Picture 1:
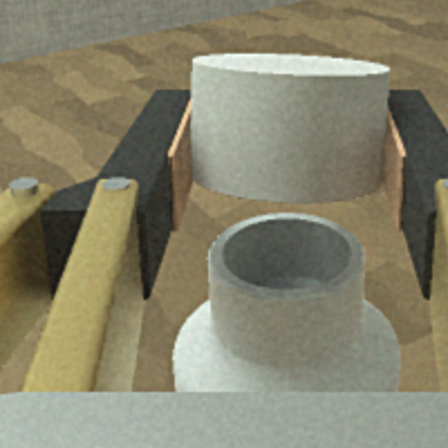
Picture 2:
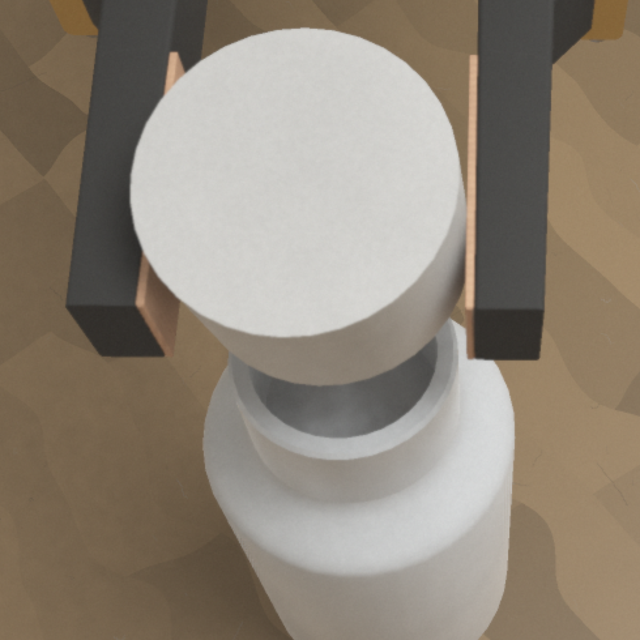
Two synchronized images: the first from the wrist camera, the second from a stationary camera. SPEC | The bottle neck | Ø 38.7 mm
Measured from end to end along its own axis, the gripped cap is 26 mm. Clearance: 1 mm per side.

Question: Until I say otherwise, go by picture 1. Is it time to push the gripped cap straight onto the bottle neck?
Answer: No. Swing the gripped cap's top 2.9 deg left and 13.4 deg to the near side, pivoting on its bottom. Move the gripped cap 5.3 mm to the far side. Then guide it straight on.
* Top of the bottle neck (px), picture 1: [286, 251]
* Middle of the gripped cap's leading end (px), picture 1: [286, 177]
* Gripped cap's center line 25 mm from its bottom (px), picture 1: [291, 67]
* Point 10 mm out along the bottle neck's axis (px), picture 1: [286, 215]
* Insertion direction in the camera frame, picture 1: [0.00, 0.91, 0.41]
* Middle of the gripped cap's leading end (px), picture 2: [328, 247]
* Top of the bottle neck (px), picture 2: [342, 352]
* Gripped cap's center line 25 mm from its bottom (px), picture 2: [295, 180]
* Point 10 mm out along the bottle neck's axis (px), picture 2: [336, 322]
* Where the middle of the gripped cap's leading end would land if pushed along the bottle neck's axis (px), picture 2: [344, 325]
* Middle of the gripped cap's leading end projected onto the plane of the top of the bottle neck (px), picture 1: [286, 263]
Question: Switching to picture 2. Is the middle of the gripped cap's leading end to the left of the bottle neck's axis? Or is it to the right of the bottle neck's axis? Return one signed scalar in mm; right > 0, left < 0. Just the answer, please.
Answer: 1.3
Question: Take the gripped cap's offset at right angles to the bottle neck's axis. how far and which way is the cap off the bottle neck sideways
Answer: 1.3 mm right
